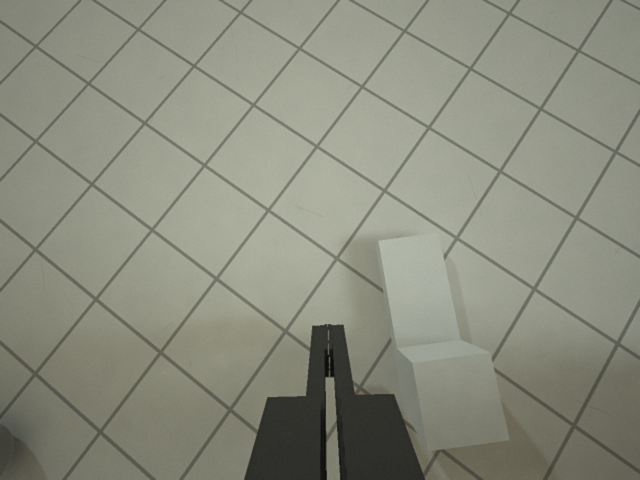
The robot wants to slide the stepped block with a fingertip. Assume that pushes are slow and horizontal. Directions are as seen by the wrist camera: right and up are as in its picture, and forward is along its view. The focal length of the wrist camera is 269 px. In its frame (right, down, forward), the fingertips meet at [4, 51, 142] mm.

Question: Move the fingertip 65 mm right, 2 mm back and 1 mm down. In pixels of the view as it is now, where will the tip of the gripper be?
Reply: [453, 339]

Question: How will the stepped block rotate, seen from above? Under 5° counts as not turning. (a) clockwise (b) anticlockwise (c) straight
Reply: c
